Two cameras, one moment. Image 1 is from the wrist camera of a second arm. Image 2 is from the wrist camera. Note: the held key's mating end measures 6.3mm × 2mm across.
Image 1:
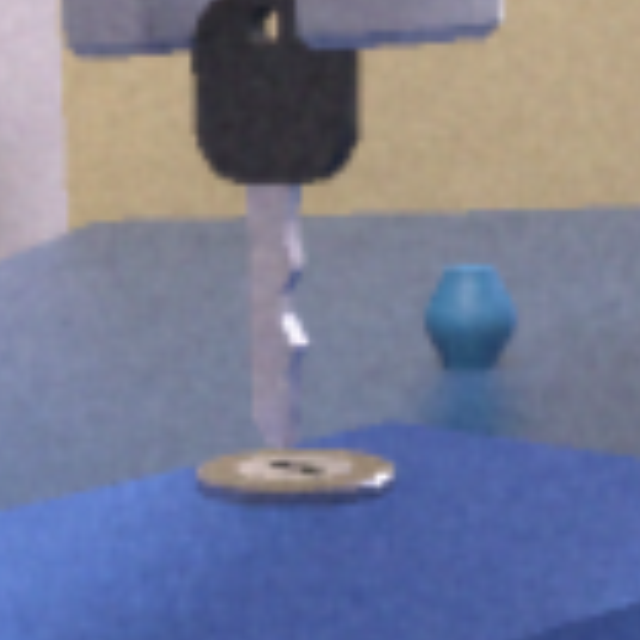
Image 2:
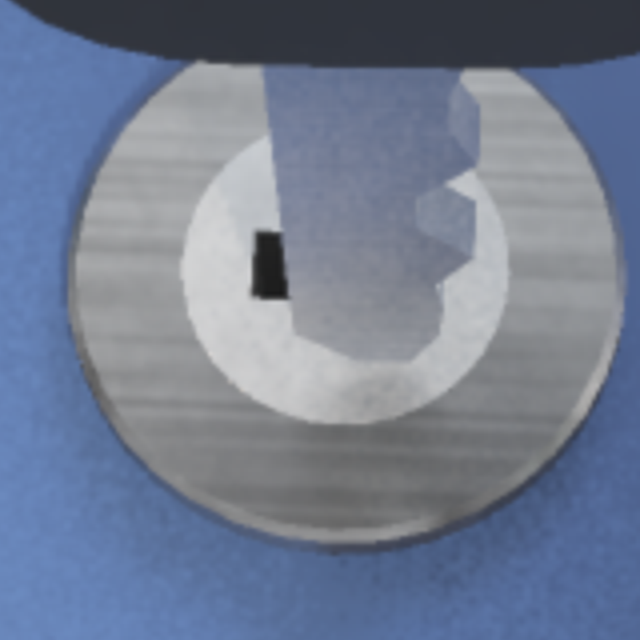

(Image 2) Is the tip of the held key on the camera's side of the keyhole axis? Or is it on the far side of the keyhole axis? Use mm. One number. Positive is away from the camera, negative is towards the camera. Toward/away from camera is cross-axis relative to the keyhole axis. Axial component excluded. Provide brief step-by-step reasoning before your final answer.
Image 2: lower end at (384, 335), keyhole at (345, 268)
Image 1: lower end at (281, 445), keyhole at (294, 467)
Let g be the gap along the axis, d the offset away from image 2's camera, and s the offset to the right in image 2
s ≈ 1.3 mm
In image 2 it looks -2.5 mm out along the axis: 0.34 g + 0.94 d - 0.02 s = -2.5
In image 1 it looks 2.3 mm out along the axis: 0.98 g + 0.17 d - 0.13 s = 2.3
Solving: g = 3.2 mm, d = -3.8 mm
Answer: -3.8
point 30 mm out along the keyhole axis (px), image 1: (289, 188)
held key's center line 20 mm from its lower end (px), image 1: (277, 257)
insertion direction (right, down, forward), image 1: [0.07, 0.98, 0.21]
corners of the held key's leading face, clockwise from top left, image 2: (358, 309), (410, 310), (409, 362), (357, 361)
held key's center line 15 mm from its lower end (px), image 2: (379, 184)
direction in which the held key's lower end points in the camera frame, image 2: [0.02, 0.25, 0.97]
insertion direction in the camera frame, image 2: [0.02, 0.25, 0.97]
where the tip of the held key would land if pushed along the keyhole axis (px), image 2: (384, 363)
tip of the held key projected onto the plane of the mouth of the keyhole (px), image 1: (281, 475)

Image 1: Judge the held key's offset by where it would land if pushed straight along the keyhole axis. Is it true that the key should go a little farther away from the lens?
Yes
